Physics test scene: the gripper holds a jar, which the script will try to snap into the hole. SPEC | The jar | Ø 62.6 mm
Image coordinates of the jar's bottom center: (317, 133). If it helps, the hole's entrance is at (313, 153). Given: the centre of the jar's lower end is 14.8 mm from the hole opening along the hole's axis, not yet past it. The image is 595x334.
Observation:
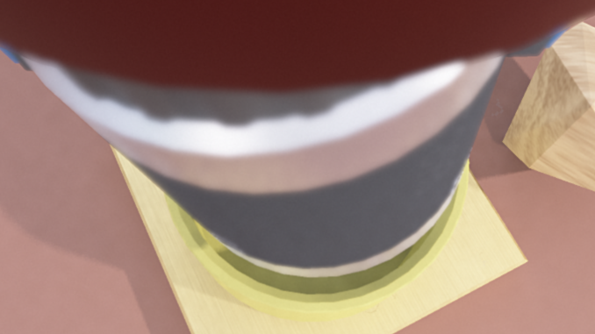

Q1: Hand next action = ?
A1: Tilt the jar's tail end 8.1° to the right, pivoting on its bottom. Then slide it straight in.

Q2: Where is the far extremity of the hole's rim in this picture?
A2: (328, 33)

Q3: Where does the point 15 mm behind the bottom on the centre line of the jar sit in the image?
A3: (309, 105)

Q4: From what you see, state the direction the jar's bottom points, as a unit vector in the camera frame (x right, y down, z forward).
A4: [0.16, 0.37, 0.91]

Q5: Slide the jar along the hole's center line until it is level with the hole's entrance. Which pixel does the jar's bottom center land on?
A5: (314, 153)
